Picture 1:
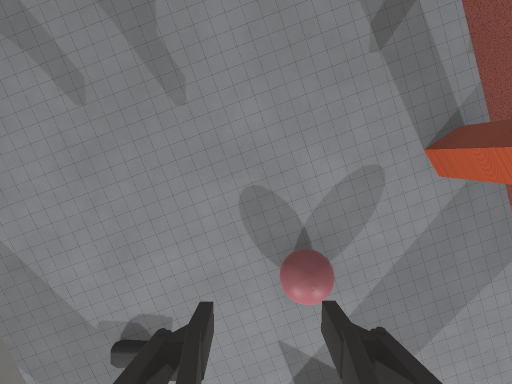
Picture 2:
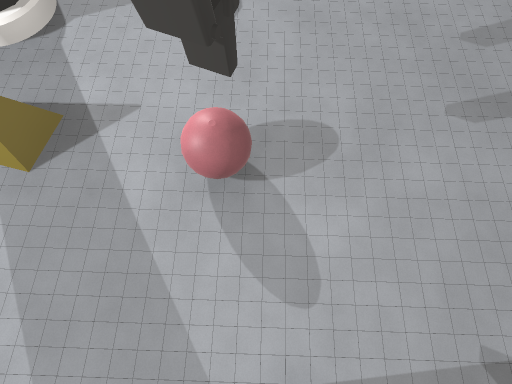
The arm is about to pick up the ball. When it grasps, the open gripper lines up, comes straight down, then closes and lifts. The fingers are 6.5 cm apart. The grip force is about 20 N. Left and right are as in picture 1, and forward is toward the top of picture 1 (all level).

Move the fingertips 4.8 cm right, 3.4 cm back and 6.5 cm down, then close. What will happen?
A finger catches its edge, and pushes it aside.

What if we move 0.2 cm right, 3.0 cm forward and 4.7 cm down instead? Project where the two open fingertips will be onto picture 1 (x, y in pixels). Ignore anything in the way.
[223, 243] and [309, 243]

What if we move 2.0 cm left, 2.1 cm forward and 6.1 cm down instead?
[198, 248] and [278, 248]

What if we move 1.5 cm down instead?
[216, 303] and [315, 303]
